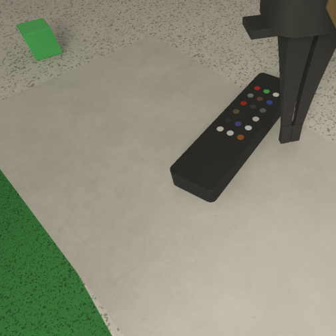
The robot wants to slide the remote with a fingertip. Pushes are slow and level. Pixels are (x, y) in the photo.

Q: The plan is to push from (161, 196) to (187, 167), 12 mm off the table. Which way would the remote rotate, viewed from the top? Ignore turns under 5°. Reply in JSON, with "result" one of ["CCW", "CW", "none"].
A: {"result": "none"}
